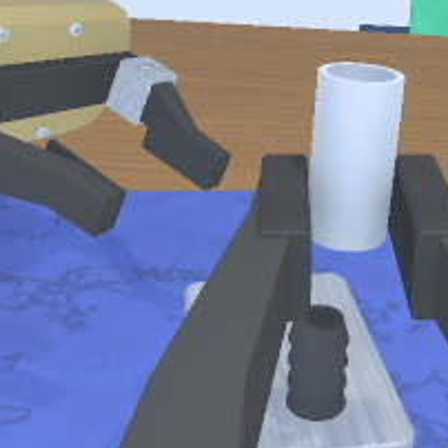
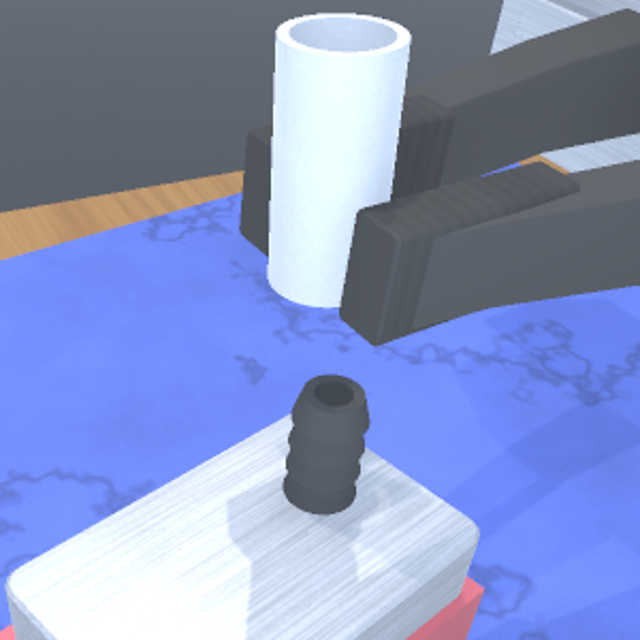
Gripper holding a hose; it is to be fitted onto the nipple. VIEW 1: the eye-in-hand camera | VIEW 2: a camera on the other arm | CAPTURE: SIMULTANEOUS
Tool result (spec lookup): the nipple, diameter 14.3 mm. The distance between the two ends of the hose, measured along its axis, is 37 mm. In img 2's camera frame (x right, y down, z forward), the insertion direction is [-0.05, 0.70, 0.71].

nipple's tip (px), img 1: (319,317)
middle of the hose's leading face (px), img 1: (345,233)
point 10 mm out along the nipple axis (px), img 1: (321,279)
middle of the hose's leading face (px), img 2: (323,279)
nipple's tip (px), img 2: (334,393)
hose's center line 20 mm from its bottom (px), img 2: (333,157)
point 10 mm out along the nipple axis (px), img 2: (341,346)
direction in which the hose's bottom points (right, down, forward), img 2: [0.00, 0.72, 0.69]
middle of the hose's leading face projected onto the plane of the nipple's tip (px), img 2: (309,381)
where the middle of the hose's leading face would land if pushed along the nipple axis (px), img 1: (340,313)

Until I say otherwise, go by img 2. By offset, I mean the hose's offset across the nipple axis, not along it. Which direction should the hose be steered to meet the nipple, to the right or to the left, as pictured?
It should be steered to the right.

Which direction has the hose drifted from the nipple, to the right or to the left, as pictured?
It has drifted to the left.

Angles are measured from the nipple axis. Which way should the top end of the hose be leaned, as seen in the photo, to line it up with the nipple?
Right

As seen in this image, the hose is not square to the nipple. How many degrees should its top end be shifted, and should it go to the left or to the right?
3 degrees, to the right

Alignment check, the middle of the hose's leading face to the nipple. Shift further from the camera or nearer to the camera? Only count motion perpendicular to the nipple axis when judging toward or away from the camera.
nearer

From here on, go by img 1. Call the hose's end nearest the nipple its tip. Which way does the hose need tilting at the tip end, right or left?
Right

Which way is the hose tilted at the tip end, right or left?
Left

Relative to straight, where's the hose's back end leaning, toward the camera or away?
It's leaning away from the camera.

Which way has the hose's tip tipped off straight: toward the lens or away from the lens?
Toward the lens, by 2°.
